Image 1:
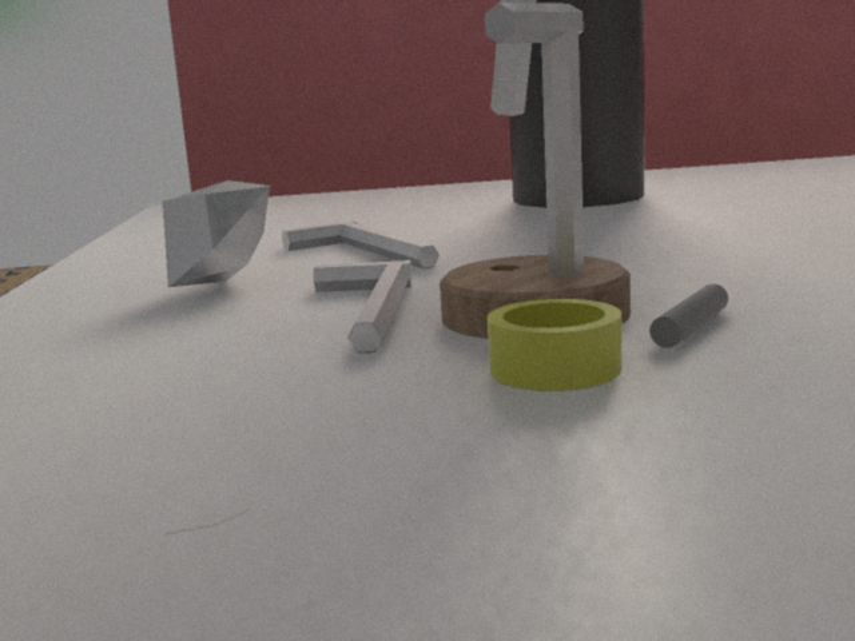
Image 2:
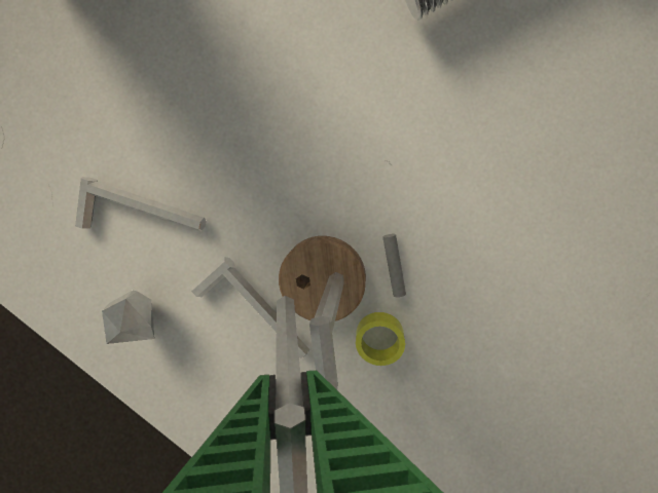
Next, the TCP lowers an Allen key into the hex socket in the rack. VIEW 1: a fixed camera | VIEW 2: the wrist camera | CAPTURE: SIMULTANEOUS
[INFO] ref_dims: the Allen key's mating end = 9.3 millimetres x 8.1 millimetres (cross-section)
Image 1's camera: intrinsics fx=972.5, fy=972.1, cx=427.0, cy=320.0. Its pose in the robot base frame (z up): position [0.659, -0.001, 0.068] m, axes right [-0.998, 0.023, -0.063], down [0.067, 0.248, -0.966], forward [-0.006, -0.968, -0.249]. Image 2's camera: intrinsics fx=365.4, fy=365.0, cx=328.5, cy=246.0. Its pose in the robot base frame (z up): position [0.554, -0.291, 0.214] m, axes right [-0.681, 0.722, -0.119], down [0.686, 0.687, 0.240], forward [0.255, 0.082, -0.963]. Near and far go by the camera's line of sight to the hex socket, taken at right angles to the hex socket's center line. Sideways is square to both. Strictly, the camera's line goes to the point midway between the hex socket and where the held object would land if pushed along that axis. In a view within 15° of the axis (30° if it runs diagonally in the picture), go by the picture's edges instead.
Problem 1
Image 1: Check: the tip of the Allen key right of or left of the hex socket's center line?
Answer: Right
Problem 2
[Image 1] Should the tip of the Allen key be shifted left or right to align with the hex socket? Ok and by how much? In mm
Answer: Left, 2.4 mm
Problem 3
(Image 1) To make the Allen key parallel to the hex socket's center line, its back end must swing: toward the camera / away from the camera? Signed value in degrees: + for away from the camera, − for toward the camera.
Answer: 12.7
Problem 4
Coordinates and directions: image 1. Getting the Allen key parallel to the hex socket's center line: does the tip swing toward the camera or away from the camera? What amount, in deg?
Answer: Toward, 12.7°
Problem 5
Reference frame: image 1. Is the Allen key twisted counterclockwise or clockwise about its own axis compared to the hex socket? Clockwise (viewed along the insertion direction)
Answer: Clockwise
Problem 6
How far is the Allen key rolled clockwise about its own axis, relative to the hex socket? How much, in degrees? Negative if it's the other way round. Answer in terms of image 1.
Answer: 5.9
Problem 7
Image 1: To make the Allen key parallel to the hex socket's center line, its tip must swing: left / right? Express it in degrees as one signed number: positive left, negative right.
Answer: -8.0
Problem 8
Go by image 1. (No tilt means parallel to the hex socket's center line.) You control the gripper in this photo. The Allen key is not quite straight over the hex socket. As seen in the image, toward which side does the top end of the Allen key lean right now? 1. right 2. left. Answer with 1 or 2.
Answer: 1
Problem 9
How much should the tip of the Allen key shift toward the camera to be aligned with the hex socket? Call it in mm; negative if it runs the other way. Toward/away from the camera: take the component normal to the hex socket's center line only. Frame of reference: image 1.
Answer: 3.3
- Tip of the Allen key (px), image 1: [507, 112]
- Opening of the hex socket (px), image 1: [505, 268]
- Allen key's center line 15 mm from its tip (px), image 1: [512, 57]
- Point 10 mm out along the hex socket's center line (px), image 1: [503, 233]
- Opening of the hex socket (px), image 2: [303, 281]
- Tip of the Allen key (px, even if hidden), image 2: [285, 303]
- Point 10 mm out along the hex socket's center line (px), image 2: [299, 287]
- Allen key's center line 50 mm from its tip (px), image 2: [288, 369]
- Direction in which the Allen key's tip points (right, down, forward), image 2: [-0.13, -0.31, 0.94]
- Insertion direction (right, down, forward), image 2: [0.12, -0.24, 0.96]
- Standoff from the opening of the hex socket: 42.9 mm
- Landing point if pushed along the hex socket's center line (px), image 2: [302, 275]
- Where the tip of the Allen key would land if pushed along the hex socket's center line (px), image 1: [513, 265]
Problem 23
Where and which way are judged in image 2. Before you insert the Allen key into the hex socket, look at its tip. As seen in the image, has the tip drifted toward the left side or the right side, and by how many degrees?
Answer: The left side, 14.6 degrees
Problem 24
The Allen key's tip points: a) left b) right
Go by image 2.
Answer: a
